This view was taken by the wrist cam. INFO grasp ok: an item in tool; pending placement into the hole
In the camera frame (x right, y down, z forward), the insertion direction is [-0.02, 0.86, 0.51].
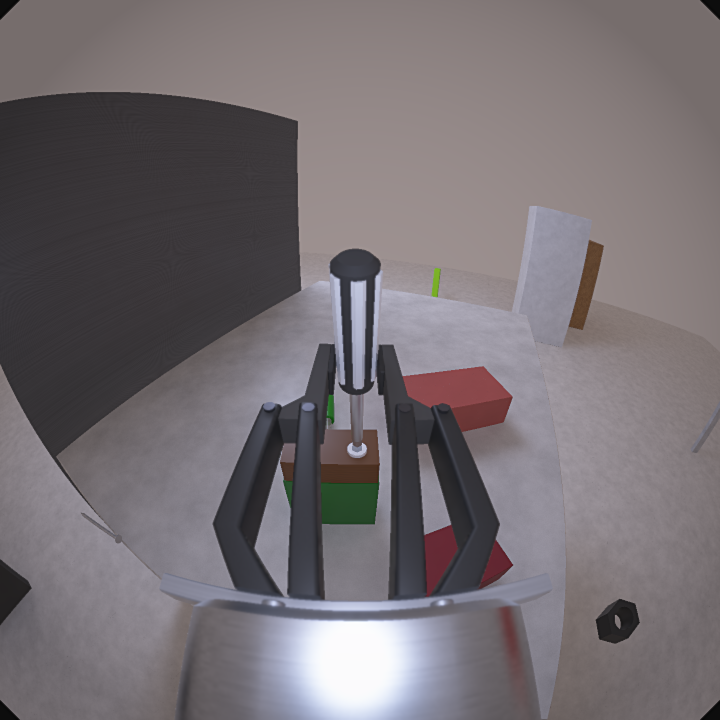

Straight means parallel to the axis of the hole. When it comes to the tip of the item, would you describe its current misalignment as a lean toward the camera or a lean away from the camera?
Away
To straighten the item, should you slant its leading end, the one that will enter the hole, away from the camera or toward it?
toward
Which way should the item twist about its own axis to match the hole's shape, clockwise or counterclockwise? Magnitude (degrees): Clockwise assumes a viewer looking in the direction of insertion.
Unclear from this view: probably between 22° clockwise and 9° counterclockwise. I'd look again from closer, or from another side.
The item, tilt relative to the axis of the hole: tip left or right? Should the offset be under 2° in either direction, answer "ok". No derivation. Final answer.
ok
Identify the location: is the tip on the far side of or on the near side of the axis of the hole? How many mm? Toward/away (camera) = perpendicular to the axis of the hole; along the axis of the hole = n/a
Near side, 4.8 mm
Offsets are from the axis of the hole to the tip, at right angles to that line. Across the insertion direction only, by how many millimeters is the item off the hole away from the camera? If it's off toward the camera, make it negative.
-4.8 mm
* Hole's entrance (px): [357, 448]
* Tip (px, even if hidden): [357, 443]
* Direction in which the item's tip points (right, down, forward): [0.00, 0.66, 0.75]
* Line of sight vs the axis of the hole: 43°
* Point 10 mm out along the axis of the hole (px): [357, 439]
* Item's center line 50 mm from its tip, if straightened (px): [358, 390]
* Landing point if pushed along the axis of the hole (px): [357, 452]
